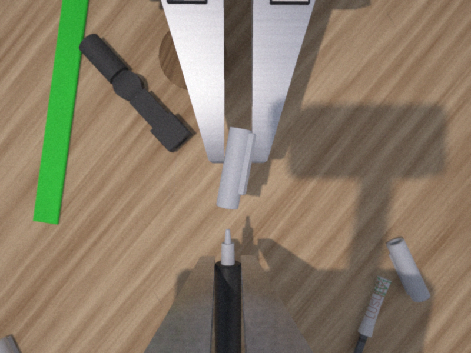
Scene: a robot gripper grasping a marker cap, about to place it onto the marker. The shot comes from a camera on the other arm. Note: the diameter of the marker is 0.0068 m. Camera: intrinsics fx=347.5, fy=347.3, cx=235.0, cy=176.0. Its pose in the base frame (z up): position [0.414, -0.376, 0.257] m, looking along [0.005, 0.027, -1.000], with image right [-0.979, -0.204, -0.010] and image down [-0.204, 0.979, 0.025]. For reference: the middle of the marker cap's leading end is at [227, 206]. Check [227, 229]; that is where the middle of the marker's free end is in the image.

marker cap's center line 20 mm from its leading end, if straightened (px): [227, 163]
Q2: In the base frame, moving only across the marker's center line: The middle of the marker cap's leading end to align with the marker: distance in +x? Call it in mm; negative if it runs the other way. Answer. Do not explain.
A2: 0.0
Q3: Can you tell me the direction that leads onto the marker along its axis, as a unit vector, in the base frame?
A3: [-0.21, 0.98, -0.03]
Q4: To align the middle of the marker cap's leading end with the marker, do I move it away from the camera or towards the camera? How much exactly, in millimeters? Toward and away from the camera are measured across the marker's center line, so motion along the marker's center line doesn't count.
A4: Can't tell exactly from this view: somewhere between 2.0 mm away and 13.0 mm away. A closer look or another angle would help.
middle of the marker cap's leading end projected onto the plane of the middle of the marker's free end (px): [227, 232]
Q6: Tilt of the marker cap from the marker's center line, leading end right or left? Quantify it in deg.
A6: 10° left
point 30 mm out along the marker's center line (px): [227, 167]
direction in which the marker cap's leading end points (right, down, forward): [-0.18, 0.98, 0.10]
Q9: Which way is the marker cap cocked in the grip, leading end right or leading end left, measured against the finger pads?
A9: left
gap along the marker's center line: 12.1 mm
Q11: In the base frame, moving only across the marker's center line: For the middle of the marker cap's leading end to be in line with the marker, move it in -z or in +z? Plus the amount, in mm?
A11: Can't tell exactly from this view: somewhere between 12.0 mm -z and 2.0 mm -z. I'd look again from closer, or from another side.
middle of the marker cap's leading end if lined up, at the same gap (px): [227, 204]
